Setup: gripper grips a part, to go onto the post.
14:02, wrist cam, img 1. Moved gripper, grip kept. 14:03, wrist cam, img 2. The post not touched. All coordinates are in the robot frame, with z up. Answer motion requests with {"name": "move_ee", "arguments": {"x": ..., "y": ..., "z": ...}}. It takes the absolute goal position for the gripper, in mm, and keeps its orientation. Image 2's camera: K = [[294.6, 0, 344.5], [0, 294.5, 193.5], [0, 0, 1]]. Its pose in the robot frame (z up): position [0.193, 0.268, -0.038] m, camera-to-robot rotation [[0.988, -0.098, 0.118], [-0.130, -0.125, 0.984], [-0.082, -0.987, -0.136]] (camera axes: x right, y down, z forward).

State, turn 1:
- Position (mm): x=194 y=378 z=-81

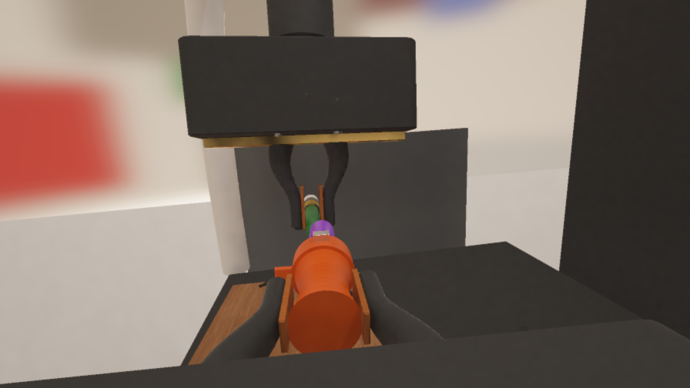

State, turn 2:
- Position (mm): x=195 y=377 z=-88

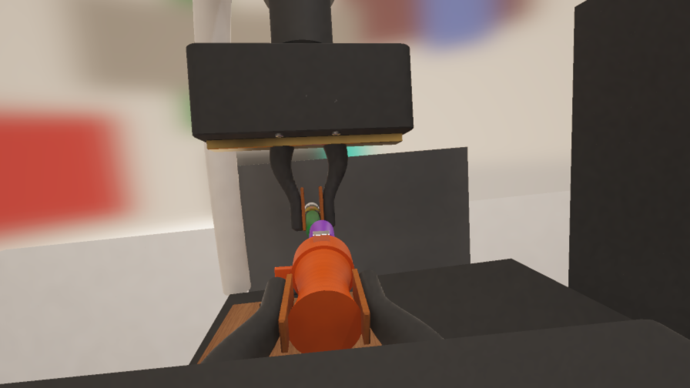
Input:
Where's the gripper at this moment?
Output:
x=195 y=377 z=-88
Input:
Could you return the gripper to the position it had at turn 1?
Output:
{"name": "move_ee", "arguments": {"x": 194, "y": 378, "z": -81}}
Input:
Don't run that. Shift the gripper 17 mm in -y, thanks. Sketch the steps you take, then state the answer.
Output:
Now at x=195 y=377 z=-88
Move by x=0 y=-17 z=0
x: 195 + 0 = 195
y: 377 - 17 = 360
z: -88 + 0 = -88
So: {"name": "move_ee", "arguments": {"x": 195, "y": 360, "z": -88}}
